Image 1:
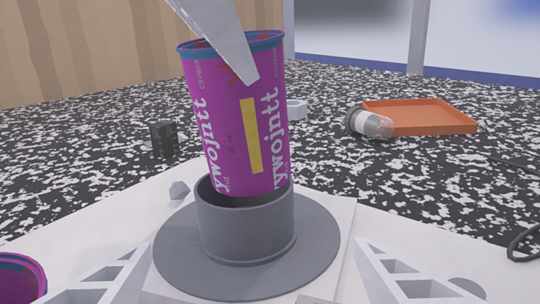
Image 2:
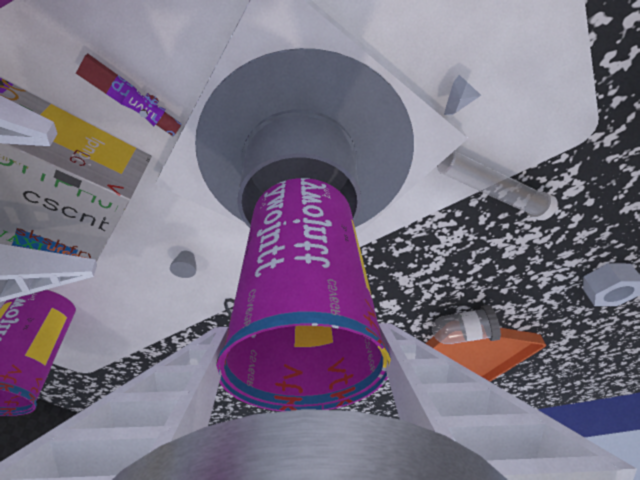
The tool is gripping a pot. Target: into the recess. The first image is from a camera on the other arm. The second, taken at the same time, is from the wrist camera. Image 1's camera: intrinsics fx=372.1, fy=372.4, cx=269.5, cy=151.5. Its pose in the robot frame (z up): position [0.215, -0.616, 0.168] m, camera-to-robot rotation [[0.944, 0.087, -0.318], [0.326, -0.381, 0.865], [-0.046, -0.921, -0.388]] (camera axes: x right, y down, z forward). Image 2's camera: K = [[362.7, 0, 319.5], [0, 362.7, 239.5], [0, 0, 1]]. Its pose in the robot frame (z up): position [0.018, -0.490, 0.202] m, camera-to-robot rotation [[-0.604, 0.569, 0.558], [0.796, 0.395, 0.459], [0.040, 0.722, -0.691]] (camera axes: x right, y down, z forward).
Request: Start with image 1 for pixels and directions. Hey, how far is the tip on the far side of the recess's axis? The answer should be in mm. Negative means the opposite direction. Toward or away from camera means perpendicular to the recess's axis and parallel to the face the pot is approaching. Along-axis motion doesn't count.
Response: 3
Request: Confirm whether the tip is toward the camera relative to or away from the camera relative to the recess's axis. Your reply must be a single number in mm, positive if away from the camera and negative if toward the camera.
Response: 3
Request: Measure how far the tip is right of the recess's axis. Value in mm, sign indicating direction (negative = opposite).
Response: 6
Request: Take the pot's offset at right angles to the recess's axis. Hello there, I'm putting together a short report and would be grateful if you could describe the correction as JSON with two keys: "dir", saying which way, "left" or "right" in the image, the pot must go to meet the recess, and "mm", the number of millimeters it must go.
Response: {"dir": "left", "mm": 6}
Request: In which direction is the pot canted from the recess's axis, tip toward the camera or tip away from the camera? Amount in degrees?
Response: away, 1°
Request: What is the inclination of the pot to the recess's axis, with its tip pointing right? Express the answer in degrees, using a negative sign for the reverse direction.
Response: 4
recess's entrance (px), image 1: (243, 183)
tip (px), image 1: (251, 175)
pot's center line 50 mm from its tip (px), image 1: (240, 103)
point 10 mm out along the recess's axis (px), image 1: (242, 170)
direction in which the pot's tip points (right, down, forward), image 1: [0.12, 0.91, 0.40]
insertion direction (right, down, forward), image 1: [0.05, 0.92, 0.39]
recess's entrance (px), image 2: (300, 206)
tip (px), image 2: (302, 220)
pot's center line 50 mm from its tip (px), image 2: (303, 291)
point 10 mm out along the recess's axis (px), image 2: (300, 219)
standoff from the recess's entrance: 4 mm
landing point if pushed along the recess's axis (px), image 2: (302, 215)
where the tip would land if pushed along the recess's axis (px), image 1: (252, 181)
